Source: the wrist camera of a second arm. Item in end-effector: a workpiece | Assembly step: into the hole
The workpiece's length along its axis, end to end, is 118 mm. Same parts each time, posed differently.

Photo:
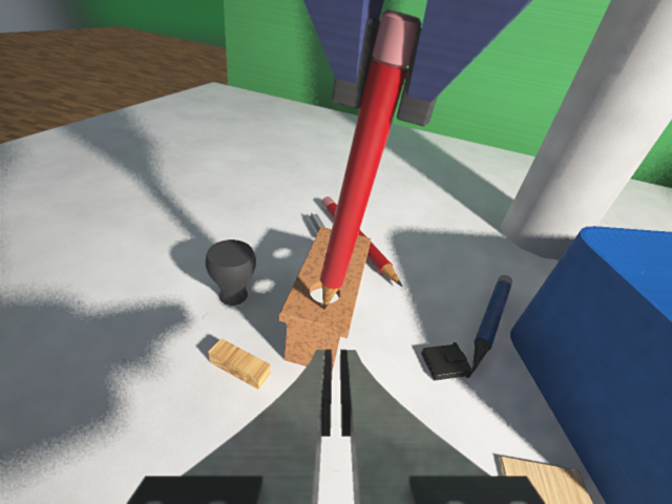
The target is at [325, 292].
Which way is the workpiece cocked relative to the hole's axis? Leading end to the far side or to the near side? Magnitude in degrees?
1° to the far side

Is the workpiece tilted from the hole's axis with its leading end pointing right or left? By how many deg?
4° left

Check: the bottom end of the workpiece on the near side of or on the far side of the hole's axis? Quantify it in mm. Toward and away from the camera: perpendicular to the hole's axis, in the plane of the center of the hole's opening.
11.4 mm to the near side

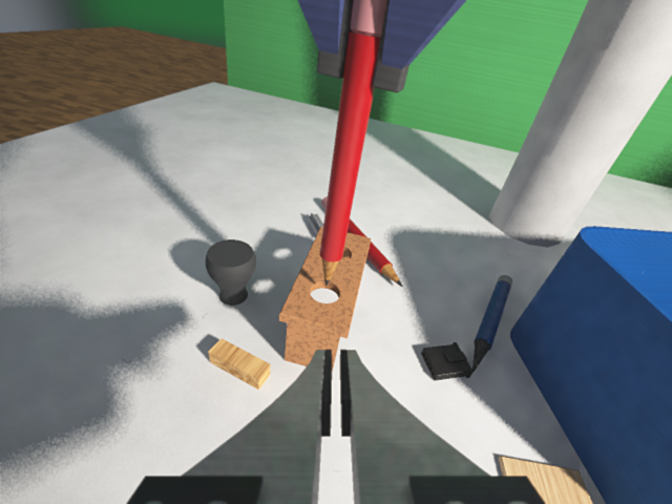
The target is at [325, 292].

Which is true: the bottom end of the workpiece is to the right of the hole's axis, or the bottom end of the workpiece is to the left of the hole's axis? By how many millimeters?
0.0 mm

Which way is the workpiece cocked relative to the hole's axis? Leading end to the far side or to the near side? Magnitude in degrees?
0°

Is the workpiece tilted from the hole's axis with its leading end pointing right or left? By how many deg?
0°

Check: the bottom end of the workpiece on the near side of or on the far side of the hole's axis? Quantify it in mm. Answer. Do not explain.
0.0 mm

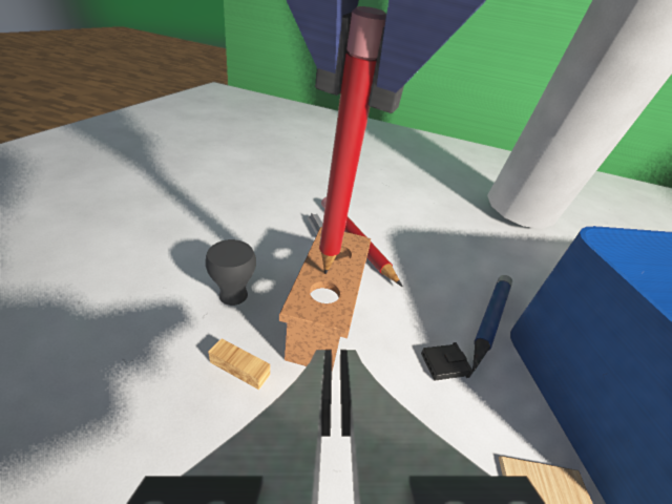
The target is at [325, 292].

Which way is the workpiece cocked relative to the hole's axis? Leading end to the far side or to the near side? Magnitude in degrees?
8° to the far side

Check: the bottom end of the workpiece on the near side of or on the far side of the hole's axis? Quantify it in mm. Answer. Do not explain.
13.7 mm to the far side

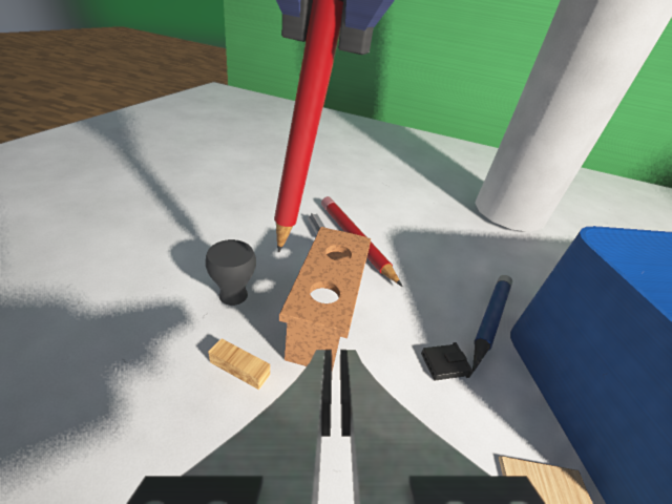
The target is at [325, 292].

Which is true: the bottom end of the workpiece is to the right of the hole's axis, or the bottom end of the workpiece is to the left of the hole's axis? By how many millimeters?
25.1 mm left

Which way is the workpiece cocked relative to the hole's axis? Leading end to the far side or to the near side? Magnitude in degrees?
1° to the near side

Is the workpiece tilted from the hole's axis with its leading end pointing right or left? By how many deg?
7° left

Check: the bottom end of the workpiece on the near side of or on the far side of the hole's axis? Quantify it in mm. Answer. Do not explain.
12.6 mm to the far side
